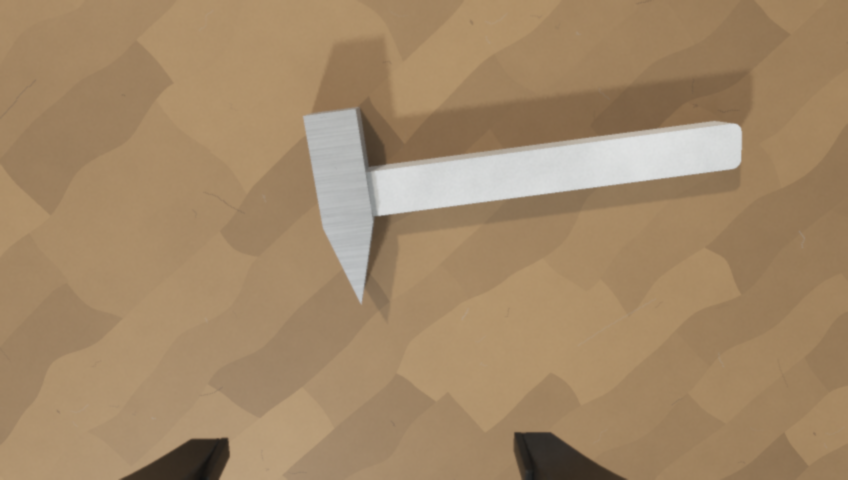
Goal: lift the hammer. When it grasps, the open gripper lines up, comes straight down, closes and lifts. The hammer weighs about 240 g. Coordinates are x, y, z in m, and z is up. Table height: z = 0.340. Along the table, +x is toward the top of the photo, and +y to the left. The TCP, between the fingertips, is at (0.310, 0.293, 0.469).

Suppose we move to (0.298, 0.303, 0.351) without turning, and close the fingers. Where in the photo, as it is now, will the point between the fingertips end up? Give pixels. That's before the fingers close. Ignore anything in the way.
(366, 313)

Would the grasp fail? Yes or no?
Yes

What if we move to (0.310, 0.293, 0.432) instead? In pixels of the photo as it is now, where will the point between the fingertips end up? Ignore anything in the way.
(378, 374)

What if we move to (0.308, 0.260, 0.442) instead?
(490, 393)

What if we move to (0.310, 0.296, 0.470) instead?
(359, 446)

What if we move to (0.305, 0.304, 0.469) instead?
(329, 459)

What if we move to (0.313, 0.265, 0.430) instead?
(466, 361)

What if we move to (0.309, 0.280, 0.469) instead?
(424, 445)

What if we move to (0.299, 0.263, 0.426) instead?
(472, 393)
